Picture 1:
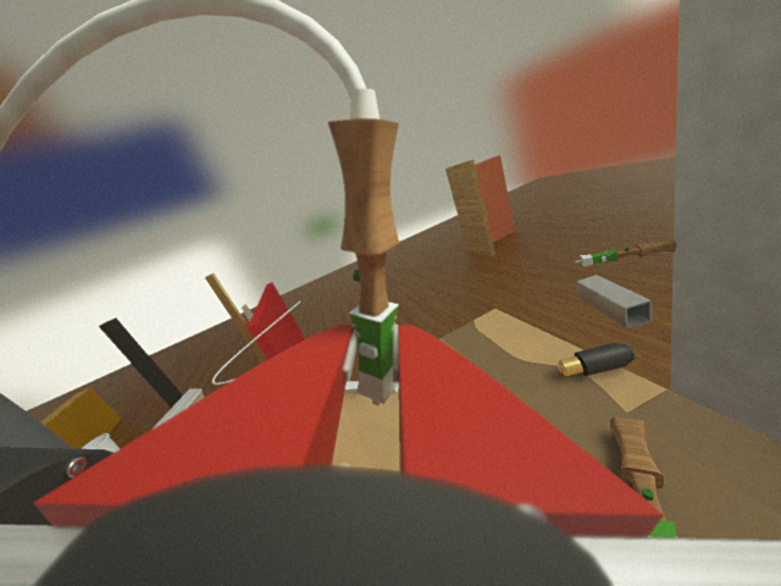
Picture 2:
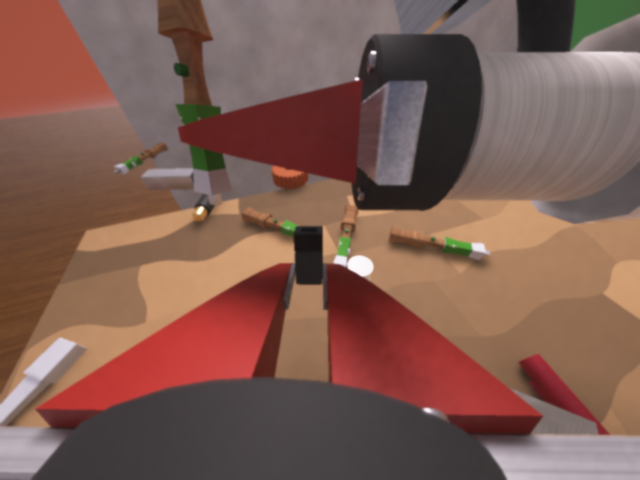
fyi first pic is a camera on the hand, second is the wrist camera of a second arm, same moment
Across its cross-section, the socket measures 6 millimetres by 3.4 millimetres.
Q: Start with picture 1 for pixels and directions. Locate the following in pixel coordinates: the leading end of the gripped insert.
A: (378, 400)

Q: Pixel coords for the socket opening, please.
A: (287, 554)

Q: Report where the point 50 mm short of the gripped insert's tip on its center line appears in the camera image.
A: (372, 274)

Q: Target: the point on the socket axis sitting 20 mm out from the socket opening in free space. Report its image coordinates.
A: (273, 502)

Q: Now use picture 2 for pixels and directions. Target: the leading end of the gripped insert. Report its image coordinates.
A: (216, 204)

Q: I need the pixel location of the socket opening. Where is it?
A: (308, 229)

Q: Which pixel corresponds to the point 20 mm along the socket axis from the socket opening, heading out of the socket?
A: (307, 176)

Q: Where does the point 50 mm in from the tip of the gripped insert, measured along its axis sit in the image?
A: (192, 68)

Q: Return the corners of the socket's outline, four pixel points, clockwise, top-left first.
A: (301, 227), (316, 227), (316, 231), (300, 231)

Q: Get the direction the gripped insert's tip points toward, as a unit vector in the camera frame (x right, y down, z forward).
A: [-0.04, 0.89, 0.45]

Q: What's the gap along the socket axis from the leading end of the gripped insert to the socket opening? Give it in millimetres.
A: 4.2 mm

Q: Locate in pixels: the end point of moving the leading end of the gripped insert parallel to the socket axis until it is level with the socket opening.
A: (217, 213)

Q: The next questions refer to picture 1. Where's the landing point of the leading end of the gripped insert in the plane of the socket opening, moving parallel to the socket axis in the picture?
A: (379, 408)

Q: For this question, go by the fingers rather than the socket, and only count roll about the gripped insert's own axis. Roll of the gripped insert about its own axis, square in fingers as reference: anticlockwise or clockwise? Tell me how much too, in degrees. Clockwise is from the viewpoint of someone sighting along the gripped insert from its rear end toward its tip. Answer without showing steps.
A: clockwise, 27°

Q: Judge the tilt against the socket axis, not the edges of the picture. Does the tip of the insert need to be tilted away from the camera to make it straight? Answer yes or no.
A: no

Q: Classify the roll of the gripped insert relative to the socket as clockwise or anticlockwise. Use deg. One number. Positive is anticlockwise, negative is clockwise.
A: -27

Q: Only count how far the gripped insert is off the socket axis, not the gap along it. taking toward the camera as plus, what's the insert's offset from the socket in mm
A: -37.3 mm

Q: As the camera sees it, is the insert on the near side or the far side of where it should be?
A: the far side

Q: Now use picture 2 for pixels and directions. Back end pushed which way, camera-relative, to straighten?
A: Away from the camera.
